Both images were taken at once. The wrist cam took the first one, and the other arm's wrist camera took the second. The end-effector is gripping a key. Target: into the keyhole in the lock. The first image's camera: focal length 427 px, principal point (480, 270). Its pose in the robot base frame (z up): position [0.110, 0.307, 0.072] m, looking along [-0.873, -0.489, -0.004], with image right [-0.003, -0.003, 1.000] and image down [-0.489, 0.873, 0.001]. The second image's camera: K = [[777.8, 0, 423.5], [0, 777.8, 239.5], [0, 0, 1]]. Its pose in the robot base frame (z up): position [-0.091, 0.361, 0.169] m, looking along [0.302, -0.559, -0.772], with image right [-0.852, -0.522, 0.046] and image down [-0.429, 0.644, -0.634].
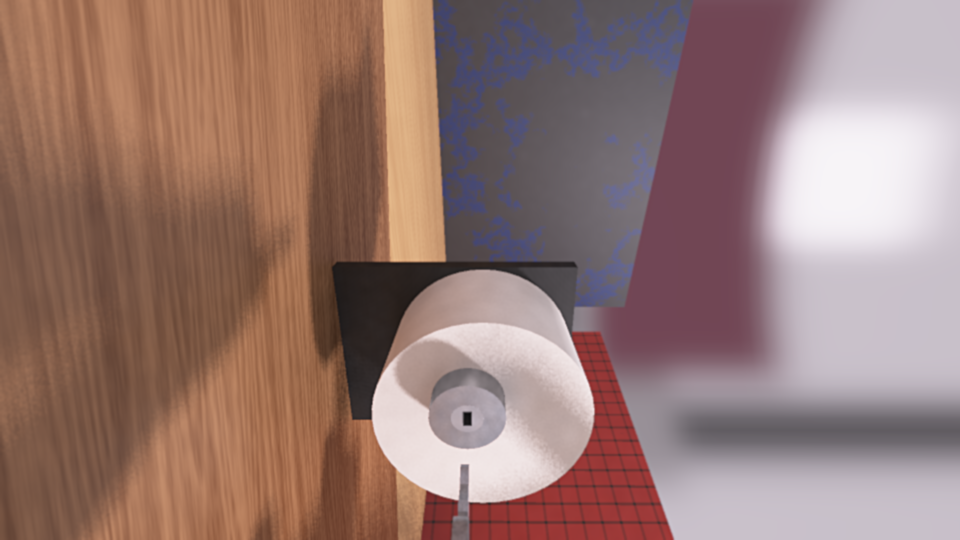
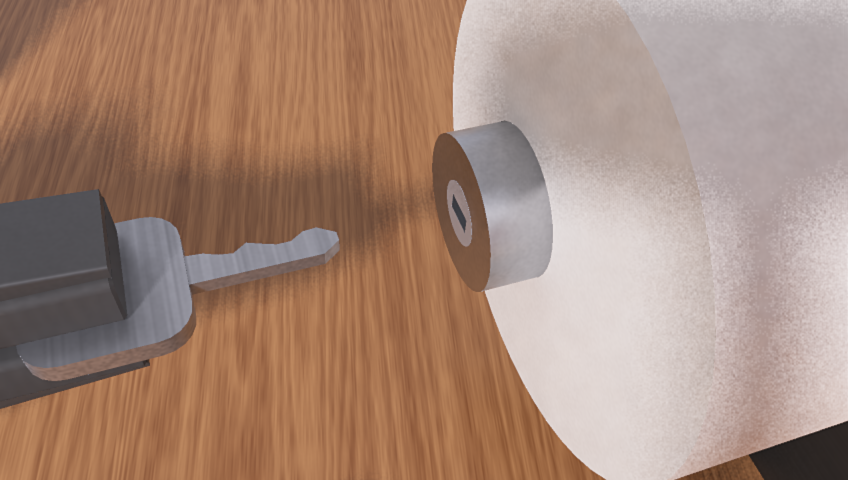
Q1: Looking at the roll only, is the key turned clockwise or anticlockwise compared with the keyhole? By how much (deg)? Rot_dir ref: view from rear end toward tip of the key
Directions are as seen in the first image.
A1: 0 degrees
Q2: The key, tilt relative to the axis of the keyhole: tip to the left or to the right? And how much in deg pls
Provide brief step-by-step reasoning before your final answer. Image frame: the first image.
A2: Tip at (465, 466)
20 mm back along its center line: (462, 523)
If it were straight, that would be at (462, 523)
The difference has a component of 0.3 px to the right
At about 3.65 px/mm, that's 0.3 / 3.65 = 0.1 mm
Its rear end leans asin(0.1 / 20) = 0° that way
So: 0 degrees
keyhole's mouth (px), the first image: (467, 418)
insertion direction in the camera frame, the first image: [0.00, -0.36, 0.93]
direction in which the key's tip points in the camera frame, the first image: [0.00, -0.36, 0.93]
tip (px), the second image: (337, 241)
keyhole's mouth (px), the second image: (459, 213)
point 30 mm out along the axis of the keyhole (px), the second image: (291, 251)
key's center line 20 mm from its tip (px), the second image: (219, 268)
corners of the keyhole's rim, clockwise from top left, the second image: (453, 193), (466, 220), (465, 233), (451, 206)
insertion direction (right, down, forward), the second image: [0.95, -0.22, 0.24]
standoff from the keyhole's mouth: 22.0 mm
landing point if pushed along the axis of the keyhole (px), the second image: (459, 213)
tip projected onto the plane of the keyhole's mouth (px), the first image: (467, 418)
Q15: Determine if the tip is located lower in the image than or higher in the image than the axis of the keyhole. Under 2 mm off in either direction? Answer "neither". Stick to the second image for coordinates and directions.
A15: neither
